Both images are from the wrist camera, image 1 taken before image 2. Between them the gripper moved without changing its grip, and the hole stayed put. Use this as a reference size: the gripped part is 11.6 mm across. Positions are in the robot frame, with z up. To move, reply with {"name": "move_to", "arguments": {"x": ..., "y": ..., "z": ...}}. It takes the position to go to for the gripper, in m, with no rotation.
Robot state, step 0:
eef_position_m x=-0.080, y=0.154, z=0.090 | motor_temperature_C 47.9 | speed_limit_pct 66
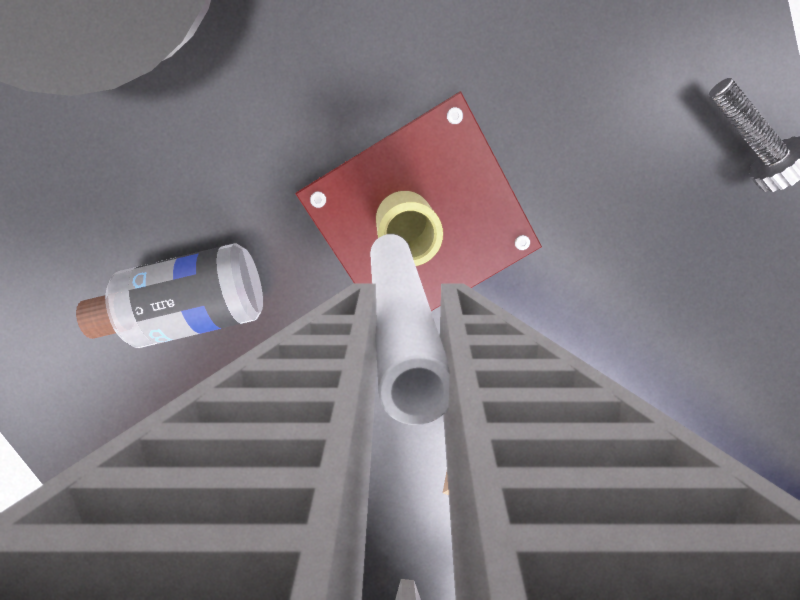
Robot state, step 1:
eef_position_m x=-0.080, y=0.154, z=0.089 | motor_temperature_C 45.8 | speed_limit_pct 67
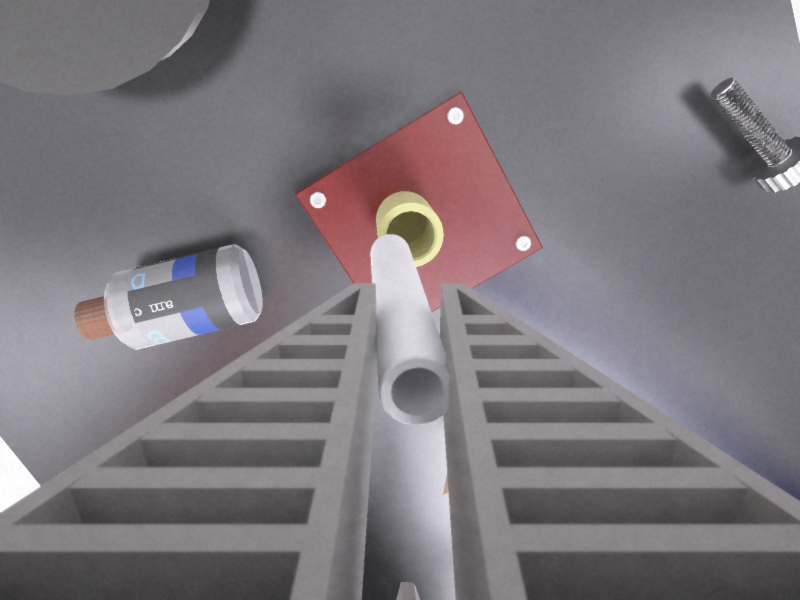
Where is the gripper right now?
x=-0.080, y=0.154, z=0.089
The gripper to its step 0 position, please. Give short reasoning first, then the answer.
Now at x=-0.080, y=0.154, z=0.089
Move by x=0.000, y=0.000, z=0.001
x: -0.080 + 0.000 = -0.080
y: 0.154 + 0.000 = 0.154
z: 0.089 + 0.001 = 0.090
Final answer: {"name": "move_to", "arguments": {"x": -0.080, "y": 0.154, "z": 0.090}}
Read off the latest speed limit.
67%
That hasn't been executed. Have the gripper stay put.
{"name": "move_to", "arguments": {"x": -0.080, "y": 0.154, "z": 0.089}}
